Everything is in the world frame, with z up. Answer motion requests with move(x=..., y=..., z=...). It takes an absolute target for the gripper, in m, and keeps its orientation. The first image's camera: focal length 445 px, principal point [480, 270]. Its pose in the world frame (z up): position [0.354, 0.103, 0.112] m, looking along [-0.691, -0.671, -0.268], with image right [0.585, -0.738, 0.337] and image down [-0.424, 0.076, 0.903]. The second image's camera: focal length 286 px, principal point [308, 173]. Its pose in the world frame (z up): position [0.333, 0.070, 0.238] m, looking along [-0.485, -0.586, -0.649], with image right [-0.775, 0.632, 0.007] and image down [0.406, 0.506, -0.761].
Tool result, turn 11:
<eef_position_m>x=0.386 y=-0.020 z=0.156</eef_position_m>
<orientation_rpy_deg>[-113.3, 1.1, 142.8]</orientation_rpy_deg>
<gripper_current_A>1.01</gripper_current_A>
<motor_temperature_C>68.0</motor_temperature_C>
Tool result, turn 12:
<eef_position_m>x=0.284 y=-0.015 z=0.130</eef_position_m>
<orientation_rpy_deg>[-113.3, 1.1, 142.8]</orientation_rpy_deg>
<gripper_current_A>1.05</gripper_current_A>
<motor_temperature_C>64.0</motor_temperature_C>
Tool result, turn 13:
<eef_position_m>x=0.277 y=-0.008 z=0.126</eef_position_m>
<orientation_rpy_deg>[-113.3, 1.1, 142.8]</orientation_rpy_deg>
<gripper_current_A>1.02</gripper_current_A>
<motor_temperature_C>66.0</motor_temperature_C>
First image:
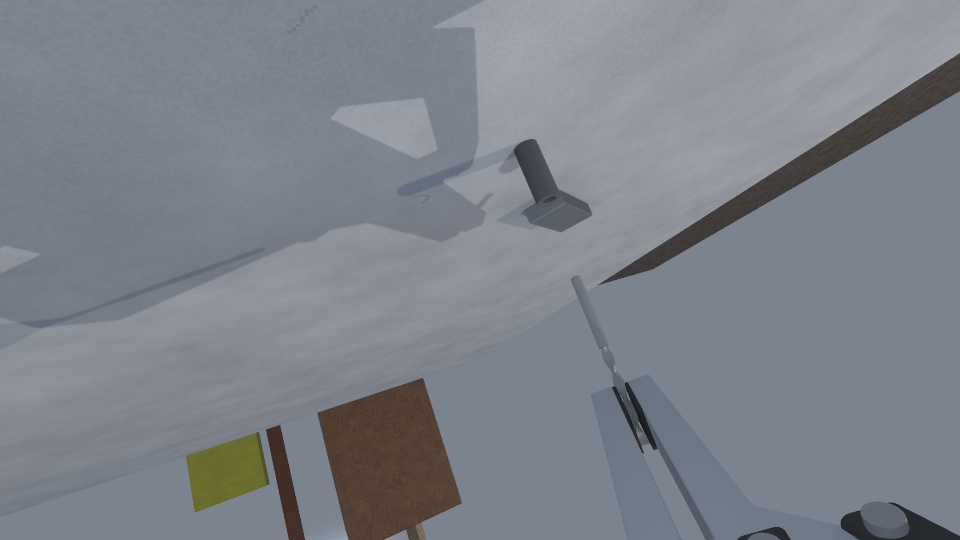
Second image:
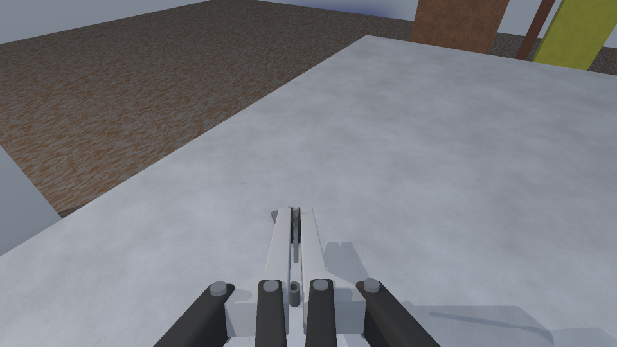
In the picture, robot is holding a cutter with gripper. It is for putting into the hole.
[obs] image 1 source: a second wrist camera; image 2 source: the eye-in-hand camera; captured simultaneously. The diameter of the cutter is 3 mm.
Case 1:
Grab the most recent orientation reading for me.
[-113.3, 1.1, 142.8]
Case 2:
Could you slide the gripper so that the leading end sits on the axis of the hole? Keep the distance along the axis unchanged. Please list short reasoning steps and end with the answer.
Now at x=0.277 y=-0.008 z=0.126
Move by x=0.003 y=0.001 z=0.000
x: 0.277 + 0.003 = 0.280
y: -0.008 + 0.001 = -0.007
z: 0.126 + 0.000 = 0.126
Final answer: move(x=0.280, y=-0.007, z=0.126)
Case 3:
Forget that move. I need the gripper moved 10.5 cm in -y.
move(x=0.277, y=-0.113, z=0.126)
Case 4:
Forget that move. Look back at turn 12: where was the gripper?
x=0.284 y=-0.015 z=0.130
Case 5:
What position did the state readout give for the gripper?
x=0.277 y=-0.008 z=0.126
